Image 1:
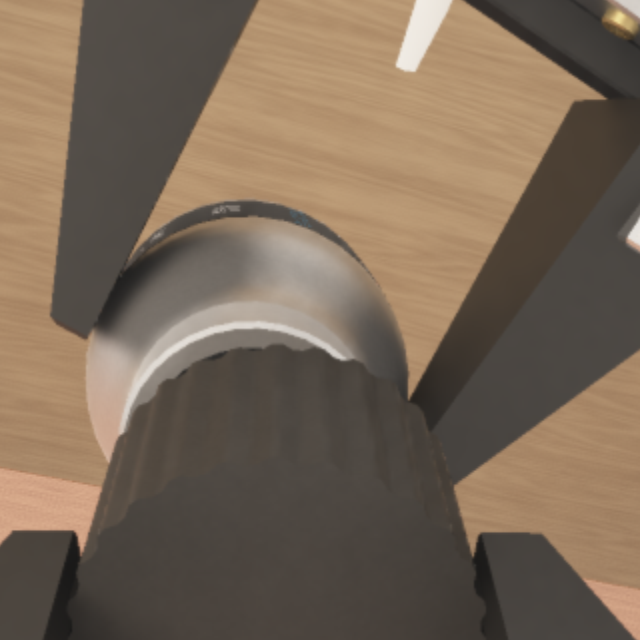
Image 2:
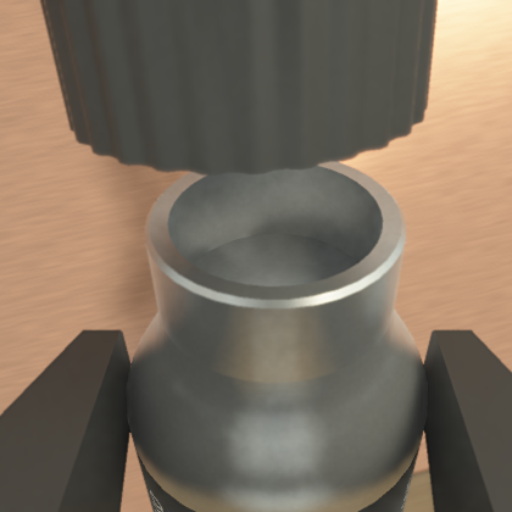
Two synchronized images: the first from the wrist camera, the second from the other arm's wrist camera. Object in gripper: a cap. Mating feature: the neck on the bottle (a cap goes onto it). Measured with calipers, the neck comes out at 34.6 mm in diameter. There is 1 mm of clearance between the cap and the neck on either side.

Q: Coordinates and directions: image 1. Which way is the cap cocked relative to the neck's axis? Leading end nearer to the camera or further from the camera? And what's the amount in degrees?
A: nearer, 8 degrees
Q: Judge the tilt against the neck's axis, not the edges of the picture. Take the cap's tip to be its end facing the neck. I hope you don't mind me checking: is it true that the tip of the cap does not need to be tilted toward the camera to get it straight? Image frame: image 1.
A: Yes
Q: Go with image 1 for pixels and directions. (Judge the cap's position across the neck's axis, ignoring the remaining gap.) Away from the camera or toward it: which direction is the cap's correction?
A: Toward the camera.
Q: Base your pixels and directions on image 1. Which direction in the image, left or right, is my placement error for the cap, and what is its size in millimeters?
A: Right, 3 mm
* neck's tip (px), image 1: [252, 457]
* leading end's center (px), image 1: [278, 507]
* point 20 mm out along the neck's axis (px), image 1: [255, 514]
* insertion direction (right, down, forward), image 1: [-0.05, -0.42, 0.91]
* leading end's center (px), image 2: [248, 105]
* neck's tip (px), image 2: [275, 216]
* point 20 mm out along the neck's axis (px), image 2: [273, 62]
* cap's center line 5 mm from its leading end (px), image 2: [245, 58]
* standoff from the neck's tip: 15 mm
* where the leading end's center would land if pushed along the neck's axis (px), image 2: [253, 218]
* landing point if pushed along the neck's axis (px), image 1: [273, 464]
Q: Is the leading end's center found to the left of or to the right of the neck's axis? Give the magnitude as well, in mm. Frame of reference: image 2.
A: left, 3 mm
